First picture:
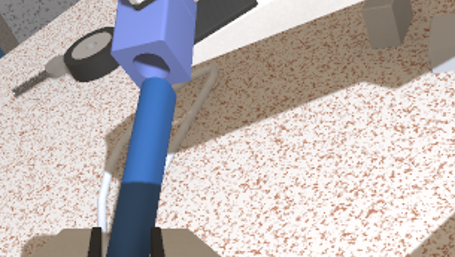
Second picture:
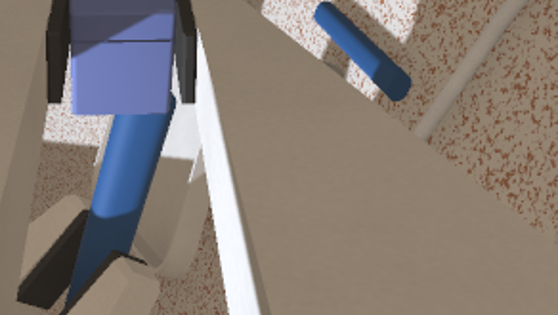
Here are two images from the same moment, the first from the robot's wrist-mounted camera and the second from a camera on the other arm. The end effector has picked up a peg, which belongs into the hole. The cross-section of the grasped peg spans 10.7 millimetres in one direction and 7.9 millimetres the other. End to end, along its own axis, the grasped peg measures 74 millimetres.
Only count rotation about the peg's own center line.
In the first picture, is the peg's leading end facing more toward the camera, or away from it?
away
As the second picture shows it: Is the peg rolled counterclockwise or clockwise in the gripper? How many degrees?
clockwise, 26 degrees
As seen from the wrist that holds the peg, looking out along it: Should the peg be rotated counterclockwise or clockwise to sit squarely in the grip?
clockwise
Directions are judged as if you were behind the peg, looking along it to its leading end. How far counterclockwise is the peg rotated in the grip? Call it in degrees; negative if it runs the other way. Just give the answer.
26
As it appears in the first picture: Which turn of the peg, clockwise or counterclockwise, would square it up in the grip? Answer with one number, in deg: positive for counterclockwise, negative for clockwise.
-26
